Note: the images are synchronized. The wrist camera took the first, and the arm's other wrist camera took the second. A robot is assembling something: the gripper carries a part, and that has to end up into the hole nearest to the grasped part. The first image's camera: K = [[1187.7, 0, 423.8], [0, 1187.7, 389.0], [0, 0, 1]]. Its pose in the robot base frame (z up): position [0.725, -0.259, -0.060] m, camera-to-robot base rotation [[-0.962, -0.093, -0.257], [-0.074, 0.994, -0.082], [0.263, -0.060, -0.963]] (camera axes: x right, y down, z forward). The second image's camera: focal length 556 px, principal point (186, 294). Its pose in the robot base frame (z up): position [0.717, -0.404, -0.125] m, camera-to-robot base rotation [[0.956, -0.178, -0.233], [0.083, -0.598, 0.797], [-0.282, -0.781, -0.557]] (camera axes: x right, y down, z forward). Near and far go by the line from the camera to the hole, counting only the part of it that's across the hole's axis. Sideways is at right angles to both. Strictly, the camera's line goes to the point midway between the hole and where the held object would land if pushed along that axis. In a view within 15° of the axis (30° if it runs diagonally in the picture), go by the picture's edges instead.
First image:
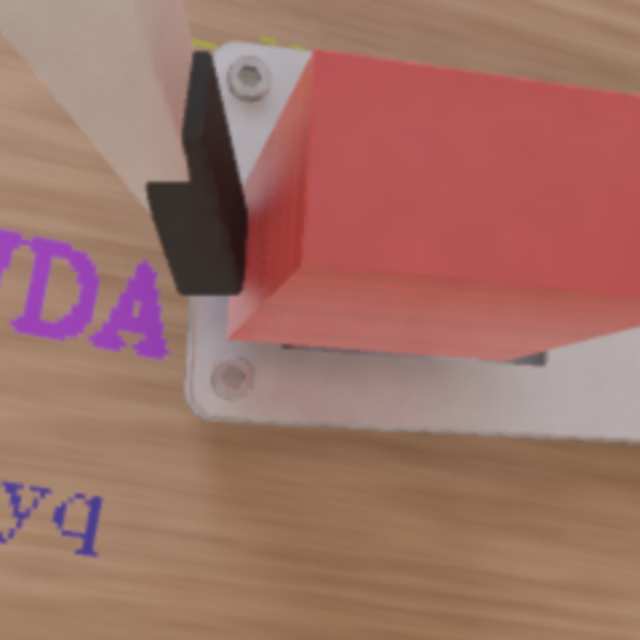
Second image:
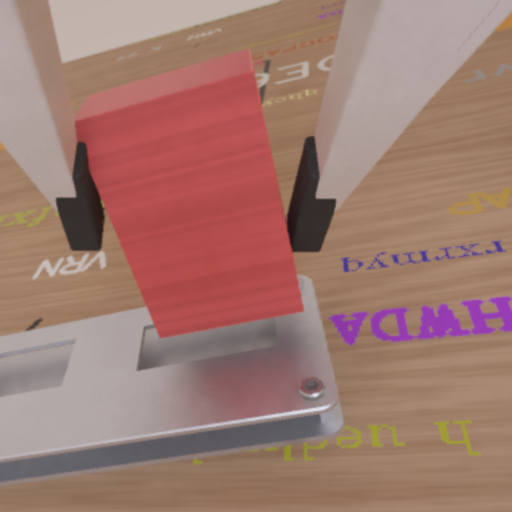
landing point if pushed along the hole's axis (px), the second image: (237, 327)

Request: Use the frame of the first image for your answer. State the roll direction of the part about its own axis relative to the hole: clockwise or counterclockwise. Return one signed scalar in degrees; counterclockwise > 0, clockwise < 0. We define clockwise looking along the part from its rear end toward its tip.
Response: 0
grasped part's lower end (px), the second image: (230, 304)
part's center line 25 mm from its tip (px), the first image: (421, 251)
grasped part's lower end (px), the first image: (372, 283)
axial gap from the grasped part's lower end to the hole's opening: 8 mm
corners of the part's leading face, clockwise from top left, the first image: (234, 201), (509, 231), (503, 361), (226, 339)
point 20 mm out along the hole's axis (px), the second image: (185, 277)
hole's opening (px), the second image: (206, 335)
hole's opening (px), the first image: (421, 290)

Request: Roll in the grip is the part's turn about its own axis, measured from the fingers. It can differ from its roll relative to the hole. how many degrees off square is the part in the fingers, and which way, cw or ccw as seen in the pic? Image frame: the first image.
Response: 3° cw

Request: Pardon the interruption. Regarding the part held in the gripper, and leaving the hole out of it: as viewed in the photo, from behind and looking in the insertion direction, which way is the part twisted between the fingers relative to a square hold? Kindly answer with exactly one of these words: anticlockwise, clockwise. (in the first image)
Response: clockwise

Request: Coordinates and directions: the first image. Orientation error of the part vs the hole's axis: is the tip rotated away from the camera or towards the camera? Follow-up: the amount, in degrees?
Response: 0°

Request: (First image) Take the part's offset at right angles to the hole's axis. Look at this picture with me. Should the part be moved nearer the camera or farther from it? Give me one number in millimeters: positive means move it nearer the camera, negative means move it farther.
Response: -8 mm

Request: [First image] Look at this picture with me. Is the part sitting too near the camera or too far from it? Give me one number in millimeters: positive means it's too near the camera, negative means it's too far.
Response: +8 mm
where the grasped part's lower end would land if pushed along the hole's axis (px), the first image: (360, 292)

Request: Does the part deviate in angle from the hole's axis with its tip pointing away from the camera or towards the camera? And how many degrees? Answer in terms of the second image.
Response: 0°
